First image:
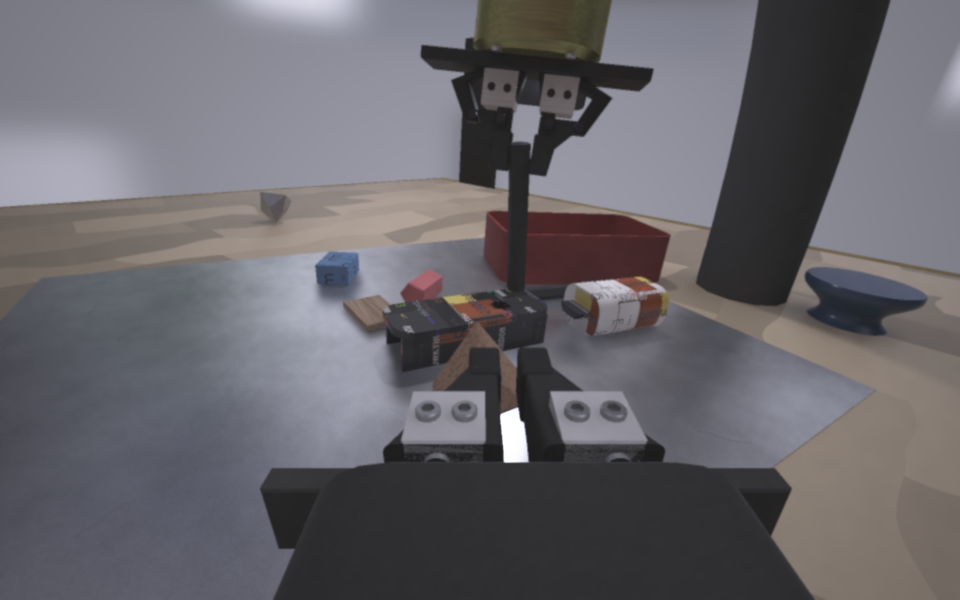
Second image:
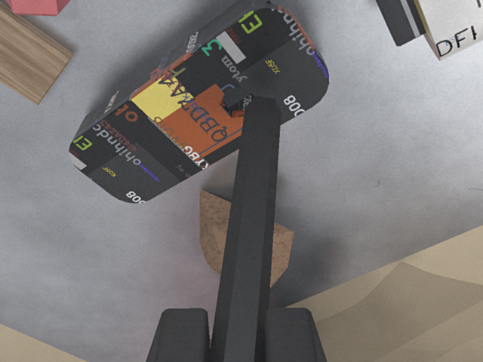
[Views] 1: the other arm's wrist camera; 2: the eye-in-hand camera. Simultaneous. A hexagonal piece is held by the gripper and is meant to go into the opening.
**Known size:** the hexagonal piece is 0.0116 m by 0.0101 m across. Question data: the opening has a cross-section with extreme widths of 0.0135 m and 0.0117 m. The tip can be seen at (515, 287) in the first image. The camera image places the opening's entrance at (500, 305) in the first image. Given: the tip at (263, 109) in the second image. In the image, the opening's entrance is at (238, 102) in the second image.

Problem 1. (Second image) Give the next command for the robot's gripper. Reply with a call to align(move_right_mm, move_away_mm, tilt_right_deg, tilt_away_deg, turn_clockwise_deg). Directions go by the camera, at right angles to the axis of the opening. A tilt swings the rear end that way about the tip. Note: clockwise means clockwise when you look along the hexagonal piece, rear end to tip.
align(-8.2, 5.0, 3, -8, -14)
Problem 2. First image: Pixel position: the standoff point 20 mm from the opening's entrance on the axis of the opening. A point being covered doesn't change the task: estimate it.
(503, 275)
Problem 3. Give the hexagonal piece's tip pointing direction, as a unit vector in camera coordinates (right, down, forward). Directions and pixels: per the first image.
[0.02, 0.86, 0.51]
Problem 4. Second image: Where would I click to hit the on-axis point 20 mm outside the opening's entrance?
(236, 138)
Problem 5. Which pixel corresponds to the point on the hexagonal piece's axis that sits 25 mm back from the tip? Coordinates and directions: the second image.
(257, 168)
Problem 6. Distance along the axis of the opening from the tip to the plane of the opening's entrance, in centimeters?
1.1 cm
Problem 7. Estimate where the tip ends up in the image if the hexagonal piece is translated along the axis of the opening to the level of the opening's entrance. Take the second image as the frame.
(263, 91)
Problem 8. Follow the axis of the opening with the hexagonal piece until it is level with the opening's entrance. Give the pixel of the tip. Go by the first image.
(513, 303)
